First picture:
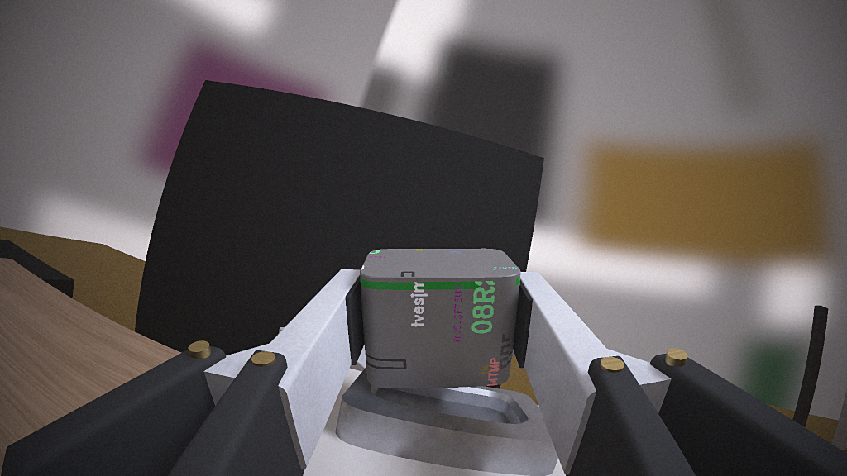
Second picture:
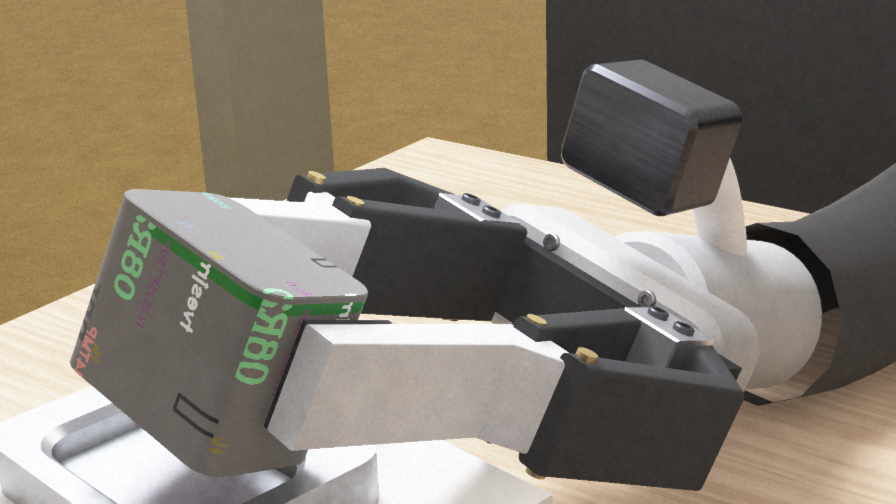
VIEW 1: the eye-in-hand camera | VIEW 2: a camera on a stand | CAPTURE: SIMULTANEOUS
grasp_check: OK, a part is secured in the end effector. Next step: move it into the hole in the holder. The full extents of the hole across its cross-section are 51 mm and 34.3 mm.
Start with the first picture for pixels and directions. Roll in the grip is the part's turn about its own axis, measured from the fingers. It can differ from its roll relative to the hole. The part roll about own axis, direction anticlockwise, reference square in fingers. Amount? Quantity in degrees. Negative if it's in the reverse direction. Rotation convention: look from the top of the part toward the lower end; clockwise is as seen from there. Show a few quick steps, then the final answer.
Across its lower end, its midline runs from (370, 362) to (503, 359)
Square in the fingers, that would run from (371, 360) to (503, 362)
So it's rolled about 4° anticlockwise
So: 4
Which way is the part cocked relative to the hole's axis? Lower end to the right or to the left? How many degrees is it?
9 degrees right
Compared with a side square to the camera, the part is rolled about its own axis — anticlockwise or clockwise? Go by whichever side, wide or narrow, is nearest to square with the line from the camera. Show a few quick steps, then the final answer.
Across its lower end, its midline runs from (370, 362) to (503, 359)
Square to the camera, that would run from (371, 360) to (503, 362)
So it's rolled about 4° anticlockwise
So: Anticlockwise
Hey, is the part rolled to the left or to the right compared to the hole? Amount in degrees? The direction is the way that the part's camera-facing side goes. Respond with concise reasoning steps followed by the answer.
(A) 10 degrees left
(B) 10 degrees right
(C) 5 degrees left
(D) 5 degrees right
Across its lower end, its midline runs from (370, 362) to (503, 359)
Matched to the hole, that would run from (371, 359) to (504, 362)
So it's rolled about 5° to the right
So: D
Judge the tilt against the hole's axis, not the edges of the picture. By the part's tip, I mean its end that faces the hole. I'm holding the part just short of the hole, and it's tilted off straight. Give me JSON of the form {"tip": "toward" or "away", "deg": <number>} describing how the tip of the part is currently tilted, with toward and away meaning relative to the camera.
{"tip": "away", "deg": 22}
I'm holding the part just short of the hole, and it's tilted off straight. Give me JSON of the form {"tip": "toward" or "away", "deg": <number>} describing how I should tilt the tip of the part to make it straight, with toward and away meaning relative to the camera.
{"tip": "toward", "deg": 22}
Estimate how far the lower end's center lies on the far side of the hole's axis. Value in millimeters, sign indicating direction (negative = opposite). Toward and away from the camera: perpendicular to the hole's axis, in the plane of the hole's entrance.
-1.2
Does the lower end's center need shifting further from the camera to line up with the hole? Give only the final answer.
Yes
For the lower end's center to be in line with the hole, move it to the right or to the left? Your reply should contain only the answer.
Right
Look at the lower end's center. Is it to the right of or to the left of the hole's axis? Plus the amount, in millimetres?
7.0 mm left
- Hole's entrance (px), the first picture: (449, 396)
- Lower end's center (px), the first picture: (437, 362)
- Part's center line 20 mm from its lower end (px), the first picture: (438, 312)
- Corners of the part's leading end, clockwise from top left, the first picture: (374, 341), (494, 339), (513, 384), (365, 388)
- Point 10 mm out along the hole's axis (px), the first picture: (455, 371)
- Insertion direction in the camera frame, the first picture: [-0.22, 0.96, -0.15]
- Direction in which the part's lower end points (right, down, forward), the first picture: [0.00, 0.98, 0.20]
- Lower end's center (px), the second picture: (186, 410)
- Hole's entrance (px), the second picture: (171, 450)
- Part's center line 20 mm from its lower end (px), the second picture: (217, 323)
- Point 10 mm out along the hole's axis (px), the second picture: (165, 408)
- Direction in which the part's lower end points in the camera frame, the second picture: [-0.36, 0.90, 0.26]
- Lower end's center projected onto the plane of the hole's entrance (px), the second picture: (192, 461)
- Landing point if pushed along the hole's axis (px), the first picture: (430, 393)
